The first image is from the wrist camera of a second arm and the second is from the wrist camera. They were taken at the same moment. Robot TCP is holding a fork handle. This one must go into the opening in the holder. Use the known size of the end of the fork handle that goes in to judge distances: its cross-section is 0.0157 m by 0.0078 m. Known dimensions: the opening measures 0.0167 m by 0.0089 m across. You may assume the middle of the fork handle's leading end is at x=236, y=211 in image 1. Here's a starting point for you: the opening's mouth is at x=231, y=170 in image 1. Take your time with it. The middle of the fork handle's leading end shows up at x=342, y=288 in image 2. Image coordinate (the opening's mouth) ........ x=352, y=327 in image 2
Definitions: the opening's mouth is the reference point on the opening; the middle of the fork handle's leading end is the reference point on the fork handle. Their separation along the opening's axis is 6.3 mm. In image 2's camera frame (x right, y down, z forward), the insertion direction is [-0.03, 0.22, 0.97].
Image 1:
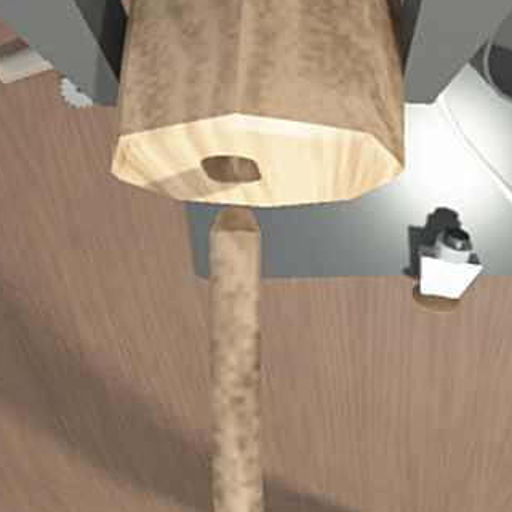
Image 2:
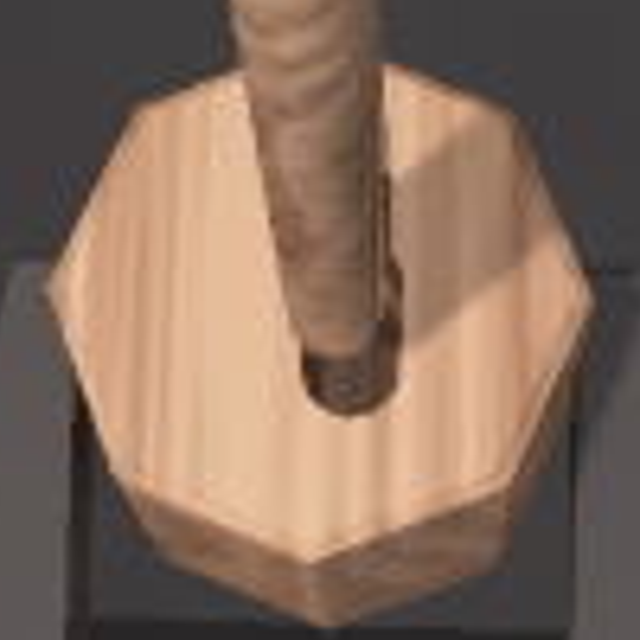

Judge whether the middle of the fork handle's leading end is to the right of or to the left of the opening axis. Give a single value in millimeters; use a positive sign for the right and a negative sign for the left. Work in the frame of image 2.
-0.4
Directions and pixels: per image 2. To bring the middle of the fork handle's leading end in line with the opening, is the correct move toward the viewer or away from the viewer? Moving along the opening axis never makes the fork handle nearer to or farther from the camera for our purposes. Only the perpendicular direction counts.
Toward
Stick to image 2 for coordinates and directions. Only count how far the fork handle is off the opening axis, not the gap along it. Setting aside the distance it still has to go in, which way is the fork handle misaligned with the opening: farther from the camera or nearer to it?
Farther
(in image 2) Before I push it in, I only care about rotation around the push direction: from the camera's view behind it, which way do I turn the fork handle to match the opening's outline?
Counterclockwise
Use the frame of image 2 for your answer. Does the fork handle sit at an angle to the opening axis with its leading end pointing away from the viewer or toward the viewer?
Toward
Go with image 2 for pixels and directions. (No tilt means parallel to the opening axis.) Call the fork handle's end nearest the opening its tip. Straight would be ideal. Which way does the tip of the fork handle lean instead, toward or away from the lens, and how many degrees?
Toward the lens, 4°
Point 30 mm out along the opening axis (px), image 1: x=227, y=361
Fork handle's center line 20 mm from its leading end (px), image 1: x=235, y=336
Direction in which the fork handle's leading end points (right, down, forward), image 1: [0.00, -1.00, -0.04]
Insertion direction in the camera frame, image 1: [0.01, -1.00, 0.04]
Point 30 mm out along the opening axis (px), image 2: x=339, y=223
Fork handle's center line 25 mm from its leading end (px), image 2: x=328, y=174
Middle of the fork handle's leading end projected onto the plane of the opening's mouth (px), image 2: x=345, y=308
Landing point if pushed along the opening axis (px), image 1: x=237, y=173
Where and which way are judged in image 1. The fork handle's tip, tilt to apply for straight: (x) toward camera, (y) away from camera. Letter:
y
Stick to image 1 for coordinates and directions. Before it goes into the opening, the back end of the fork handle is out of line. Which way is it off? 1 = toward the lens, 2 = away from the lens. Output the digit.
2
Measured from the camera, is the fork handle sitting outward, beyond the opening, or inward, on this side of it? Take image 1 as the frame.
Outward
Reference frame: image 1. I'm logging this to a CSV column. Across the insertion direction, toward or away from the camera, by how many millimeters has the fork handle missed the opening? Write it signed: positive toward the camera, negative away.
-1.6
